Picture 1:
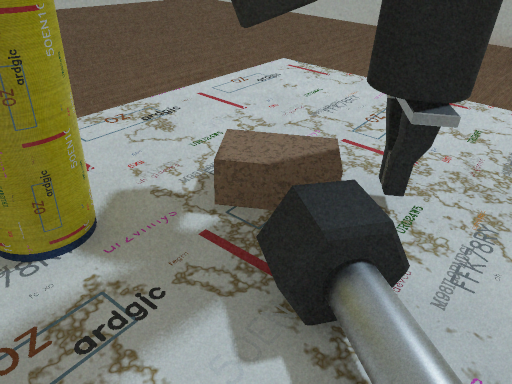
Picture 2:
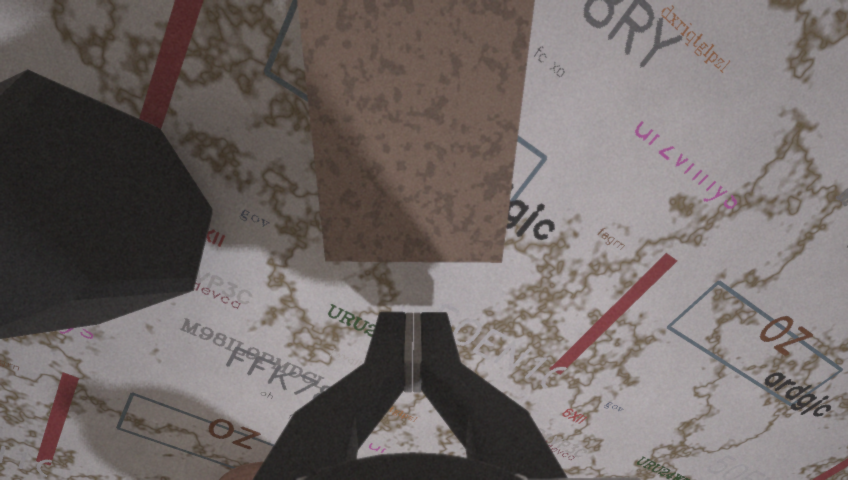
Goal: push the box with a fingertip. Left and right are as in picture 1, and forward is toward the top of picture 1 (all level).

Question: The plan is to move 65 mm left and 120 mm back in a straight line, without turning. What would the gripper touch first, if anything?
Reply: The dumbbell
